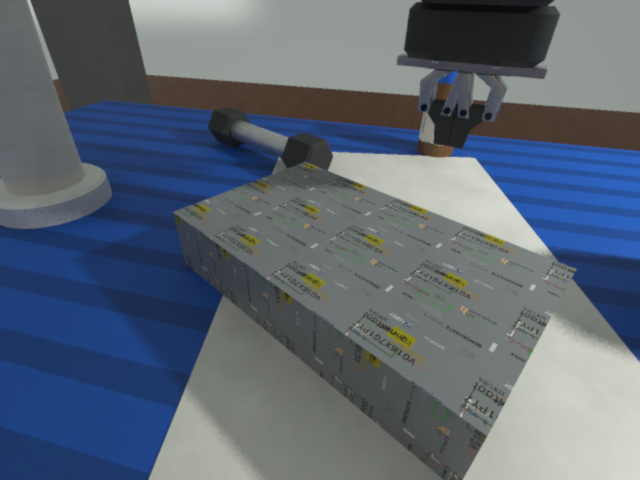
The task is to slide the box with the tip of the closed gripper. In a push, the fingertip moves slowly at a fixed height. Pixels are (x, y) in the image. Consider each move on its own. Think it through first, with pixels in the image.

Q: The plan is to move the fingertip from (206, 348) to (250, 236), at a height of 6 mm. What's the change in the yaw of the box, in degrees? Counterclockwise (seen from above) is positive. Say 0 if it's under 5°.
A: Center of mass: (352, 265)
Looking along the push, its line passes 76 mm left of the center of mass.
Pushing on the left turns it clockwise.
Answer: -28

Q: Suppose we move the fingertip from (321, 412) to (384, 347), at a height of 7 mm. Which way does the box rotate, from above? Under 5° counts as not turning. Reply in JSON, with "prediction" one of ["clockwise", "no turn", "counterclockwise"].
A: Center of mass: (352, 265)
Looking along the push, its line passes 45 mm right of the center of mass.
Pushing on the right turns it counterclockwise.
Answer: {"prediction": "counterclockwise"}

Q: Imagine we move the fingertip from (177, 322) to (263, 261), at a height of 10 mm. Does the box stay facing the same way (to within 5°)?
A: Center of mass: (352, 265)
Looking along the push, its line passes 56 mm left of the center of mass.
Pushing on the left turns it clockwise.
Answer: No

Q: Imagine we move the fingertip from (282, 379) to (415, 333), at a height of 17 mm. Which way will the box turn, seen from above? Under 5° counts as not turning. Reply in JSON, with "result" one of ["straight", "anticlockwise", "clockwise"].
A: Center of mass: (352, 265)
Looking along the push, its line passes 57 mm right of the center of mass.
Pushing on the right turns it counterclockwise.
Answer: {"result": "anticlockwise"}

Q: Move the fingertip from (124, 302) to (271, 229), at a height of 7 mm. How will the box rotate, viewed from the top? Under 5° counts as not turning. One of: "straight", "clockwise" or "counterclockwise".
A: Center of mass: (352, 265)
Looking along the push, its line passes 85 mm left of the center of mass.
Pushing on the left turns it clockwise.
Answer: clockwise
